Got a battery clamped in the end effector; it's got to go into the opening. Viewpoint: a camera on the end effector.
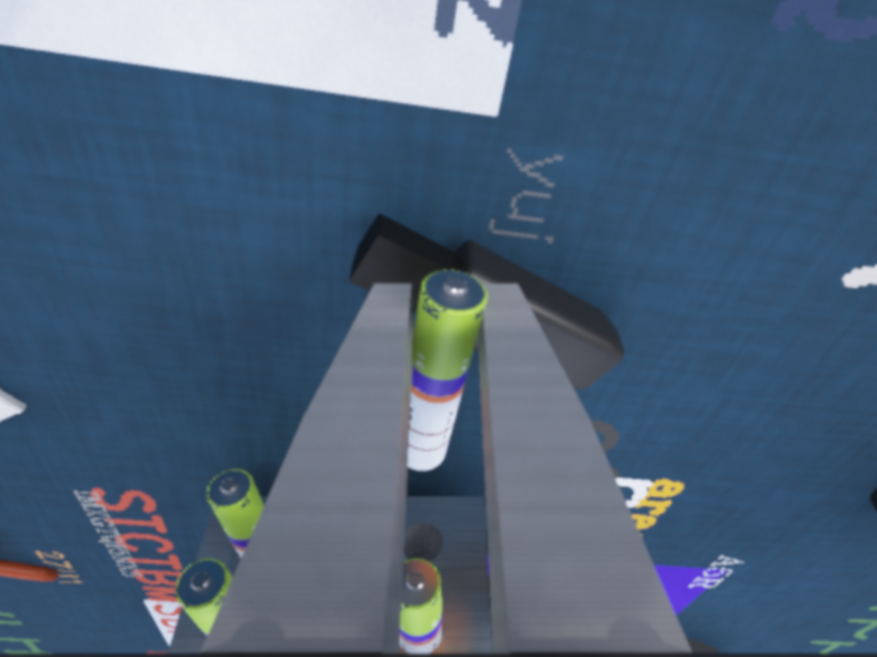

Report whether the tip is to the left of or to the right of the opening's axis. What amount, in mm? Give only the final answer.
right, 1 mm
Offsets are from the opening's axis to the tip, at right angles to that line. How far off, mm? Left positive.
-1 mm
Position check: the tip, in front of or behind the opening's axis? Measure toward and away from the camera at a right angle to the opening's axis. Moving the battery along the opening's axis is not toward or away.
in front
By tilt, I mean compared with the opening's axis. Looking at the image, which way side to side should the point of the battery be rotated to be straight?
Right
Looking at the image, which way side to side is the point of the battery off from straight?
Left
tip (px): (420,449)
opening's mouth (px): (422,542)
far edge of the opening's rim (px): (421,522)
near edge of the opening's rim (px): (423,562)
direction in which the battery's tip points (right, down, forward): [-0.15, 0.70, 0.70]
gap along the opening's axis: 45 mm
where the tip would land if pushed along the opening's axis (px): (425,547)
